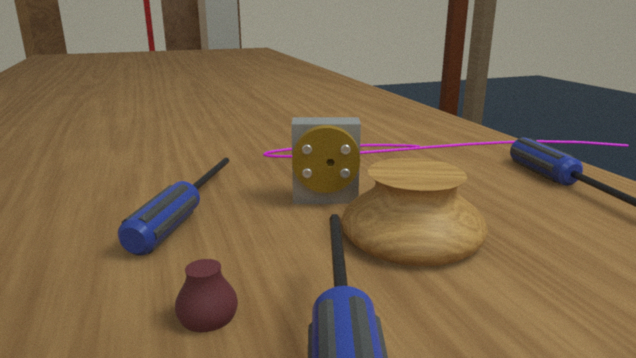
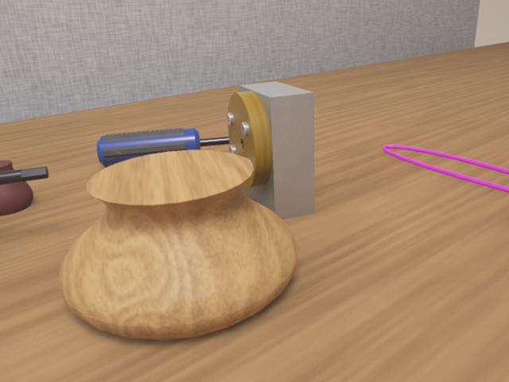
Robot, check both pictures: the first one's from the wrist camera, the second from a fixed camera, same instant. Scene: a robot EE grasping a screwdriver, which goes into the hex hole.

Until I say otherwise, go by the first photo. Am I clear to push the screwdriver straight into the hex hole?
Yes. It's lined up and straight, so slide it straight in.
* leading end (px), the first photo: (334, 218)
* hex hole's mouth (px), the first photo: (330, 162)
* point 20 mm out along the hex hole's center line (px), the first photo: (331, 172)
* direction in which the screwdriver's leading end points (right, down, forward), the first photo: [-0.01, -0.34, 0.94]
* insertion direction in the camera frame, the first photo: [0.00, -0.35, 0.94]
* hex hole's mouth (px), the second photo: (242, 144)
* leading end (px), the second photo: (47, 172)
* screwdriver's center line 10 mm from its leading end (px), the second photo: (22, 175)
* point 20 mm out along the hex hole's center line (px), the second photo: (201, 150)
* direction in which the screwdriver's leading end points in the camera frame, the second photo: [0.95, -0.16, 0.27]
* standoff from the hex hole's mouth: 87.5 mm
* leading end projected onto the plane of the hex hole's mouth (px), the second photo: (242, 144)
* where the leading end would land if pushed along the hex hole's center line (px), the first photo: (330, 162)
